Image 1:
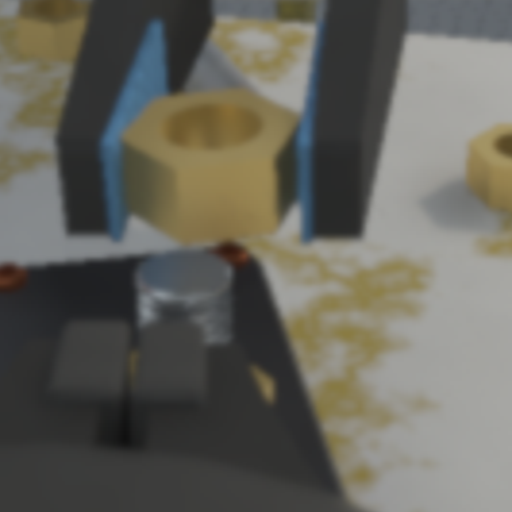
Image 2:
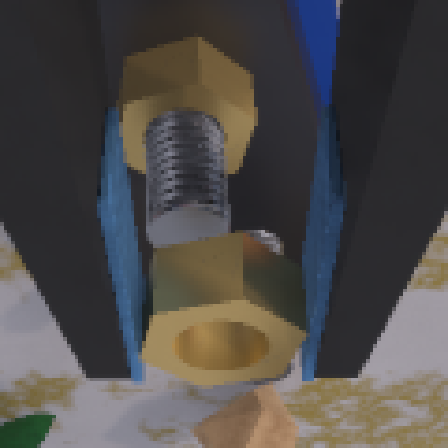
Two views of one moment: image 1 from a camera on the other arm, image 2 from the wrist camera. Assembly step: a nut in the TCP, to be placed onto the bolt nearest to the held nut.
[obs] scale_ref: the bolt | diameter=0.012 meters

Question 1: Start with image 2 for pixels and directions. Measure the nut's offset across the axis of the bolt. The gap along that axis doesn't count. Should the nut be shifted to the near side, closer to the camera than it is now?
No
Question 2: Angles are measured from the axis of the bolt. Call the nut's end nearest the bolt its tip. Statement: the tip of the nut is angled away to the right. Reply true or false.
true
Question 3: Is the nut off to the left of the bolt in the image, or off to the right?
It's off to the right.
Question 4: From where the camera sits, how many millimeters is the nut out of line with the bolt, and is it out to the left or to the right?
4 mm, to the right
